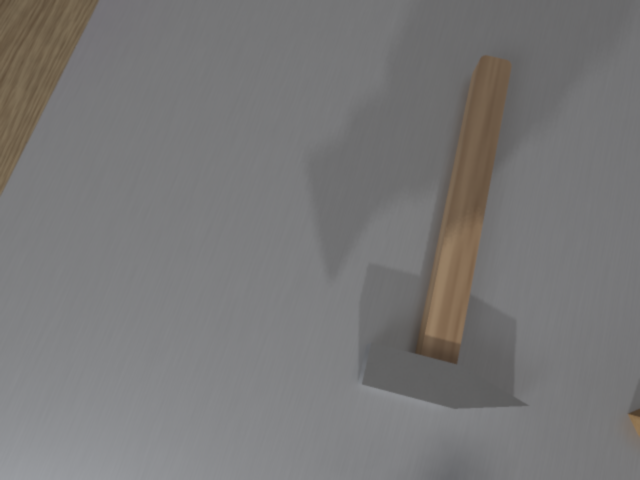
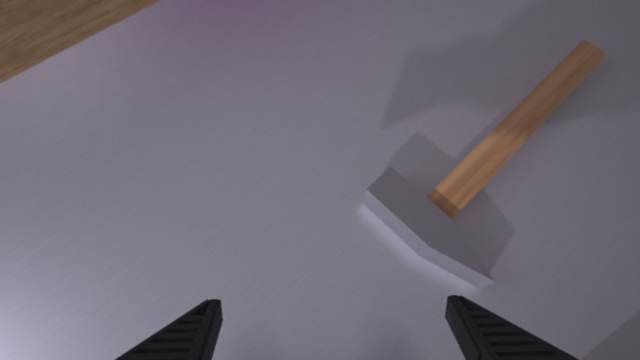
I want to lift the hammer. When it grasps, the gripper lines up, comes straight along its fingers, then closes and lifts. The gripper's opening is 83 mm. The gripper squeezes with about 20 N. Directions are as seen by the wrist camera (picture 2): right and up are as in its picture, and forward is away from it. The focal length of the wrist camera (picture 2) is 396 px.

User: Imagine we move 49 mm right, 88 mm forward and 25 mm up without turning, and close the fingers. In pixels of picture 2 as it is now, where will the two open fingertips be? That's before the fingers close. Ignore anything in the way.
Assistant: [342, 217] and [481, 216]

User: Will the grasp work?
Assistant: Yes.

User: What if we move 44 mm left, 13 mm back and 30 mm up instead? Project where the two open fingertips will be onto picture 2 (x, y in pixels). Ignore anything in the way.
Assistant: [78, 234] and [327, 231]

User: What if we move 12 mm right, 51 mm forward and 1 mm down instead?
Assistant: [272, 278] and [437, 276]

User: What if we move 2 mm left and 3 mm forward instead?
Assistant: [217, 307] and [437, 303]

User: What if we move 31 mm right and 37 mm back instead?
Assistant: [303, 354] and [600, 348]
